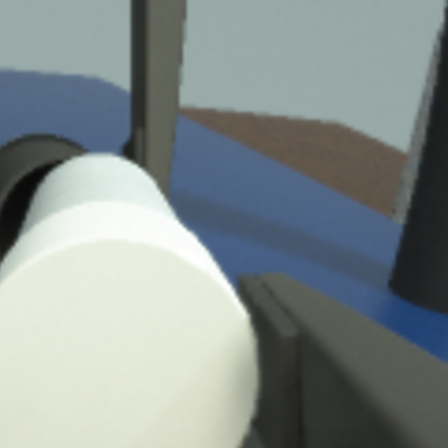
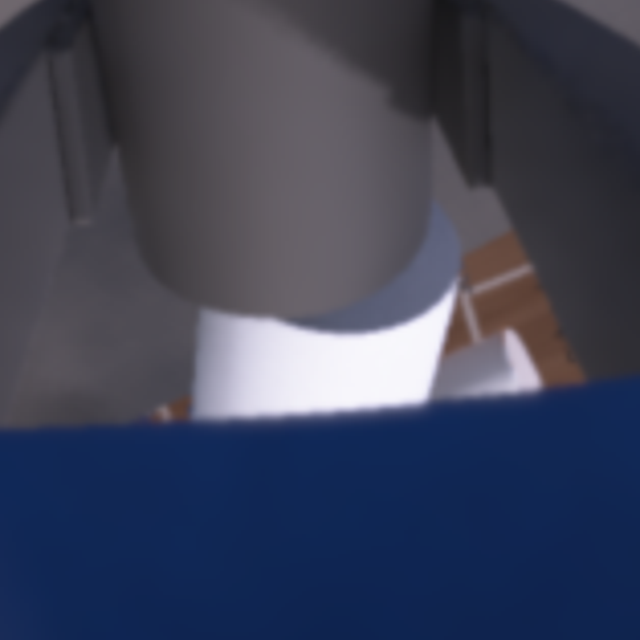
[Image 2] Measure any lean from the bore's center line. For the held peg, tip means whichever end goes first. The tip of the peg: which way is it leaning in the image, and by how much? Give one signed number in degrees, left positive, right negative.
-9°
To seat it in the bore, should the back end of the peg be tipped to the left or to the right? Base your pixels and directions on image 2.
right
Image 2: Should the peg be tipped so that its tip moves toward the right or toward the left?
Its tip should move toward the left.
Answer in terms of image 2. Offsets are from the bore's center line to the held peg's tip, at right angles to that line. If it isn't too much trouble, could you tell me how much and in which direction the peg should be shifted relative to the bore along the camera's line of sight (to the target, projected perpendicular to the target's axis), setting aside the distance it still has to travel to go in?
2.6 mm away from the camera
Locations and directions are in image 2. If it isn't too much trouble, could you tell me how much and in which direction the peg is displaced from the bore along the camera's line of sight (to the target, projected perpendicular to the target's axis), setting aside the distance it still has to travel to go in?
2.6 mm toward the camera
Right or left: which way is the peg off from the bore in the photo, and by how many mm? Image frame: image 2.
Right, 5.9 mm
